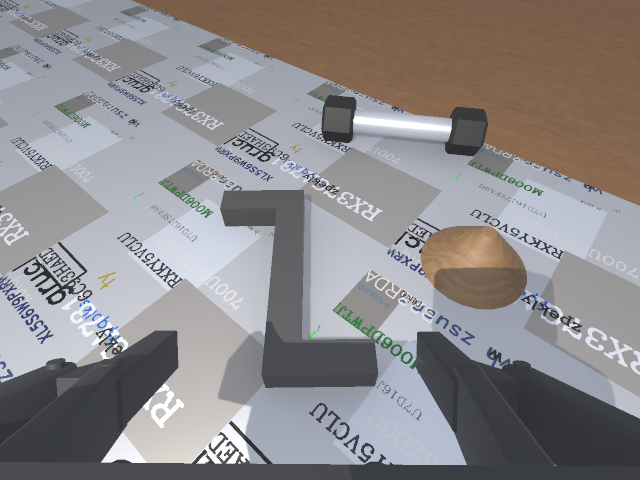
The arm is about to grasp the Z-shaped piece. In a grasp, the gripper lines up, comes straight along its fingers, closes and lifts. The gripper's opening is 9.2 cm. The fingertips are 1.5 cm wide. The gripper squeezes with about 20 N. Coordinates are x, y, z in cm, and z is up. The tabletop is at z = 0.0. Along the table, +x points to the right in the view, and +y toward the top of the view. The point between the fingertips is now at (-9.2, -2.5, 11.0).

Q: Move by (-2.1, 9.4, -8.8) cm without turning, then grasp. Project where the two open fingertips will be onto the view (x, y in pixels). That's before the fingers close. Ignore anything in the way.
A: (216, 276) and (342, 276)

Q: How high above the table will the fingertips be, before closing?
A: 2.2 cm

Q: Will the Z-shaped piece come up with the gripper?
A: Yes.

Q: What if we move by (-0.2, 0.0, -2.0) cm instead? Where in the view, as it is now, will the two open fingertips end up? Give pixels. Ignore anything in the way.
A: (186, 369) and (402, 370)

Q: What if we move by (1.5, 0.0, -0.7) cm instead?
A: (221, 356) and (452, 357)

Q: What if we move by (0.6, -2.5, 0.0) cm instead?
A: (176, 419) and (445, 421)

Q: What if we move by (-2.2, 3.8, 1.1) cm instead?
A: (141, 254) and (355, 255)

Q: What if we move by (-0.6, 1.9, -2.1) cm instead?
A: (187, 329) and (387, 330)

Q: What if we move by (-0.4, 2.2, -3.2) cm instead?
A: (199, 334) and (387, 335)
